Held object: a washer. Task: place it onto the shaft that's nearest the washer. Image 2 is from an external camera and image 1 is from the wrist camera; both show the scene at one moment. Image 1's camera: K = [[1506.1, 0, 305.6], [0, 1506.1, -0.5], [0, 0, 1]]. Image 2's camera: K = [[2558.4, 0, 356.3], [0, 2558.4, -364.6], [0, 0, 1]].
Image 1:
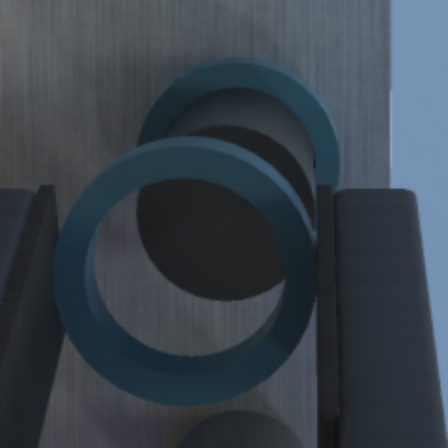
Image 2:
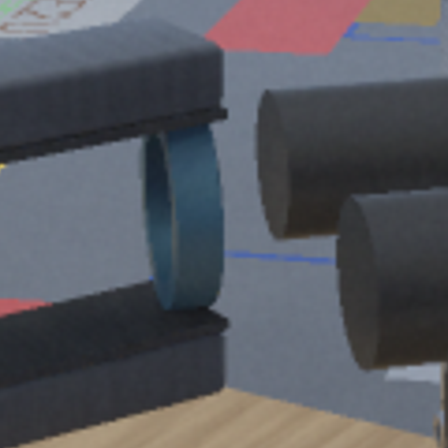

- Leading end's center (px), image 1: (190, 261)
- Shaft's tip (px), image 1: (225, 213)
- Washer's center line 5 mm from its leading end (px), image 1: (186, 273)
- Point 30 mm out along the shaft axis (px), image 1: (210, 278)
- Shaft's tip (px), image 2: (272, 164)
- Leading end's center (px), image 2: (204, 201)
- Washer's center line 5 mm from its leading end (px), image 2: (170, 204)
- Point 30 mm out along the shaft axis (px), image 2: (71, 181)
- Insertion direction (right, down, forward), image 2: [0.97, -0.03, 0.25]
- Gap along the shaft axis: 10.9 mm
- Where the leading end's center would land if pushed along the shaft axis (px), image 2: (277, 195)
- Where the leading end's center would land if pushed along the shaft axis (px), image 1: (197, 239)
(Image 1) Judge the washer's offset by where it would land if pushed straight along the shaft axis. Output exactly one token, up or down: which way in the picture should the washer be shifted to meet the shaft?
up
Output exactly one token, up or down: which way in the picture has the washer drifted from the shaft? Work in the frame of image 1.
down
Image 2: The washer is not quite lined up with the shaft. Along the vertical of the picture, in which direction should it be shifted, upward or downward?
Upward
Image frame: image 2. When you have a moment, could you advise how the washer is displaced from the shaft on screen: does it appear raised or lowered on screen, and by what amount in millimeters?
Lowered, 4.4 mm
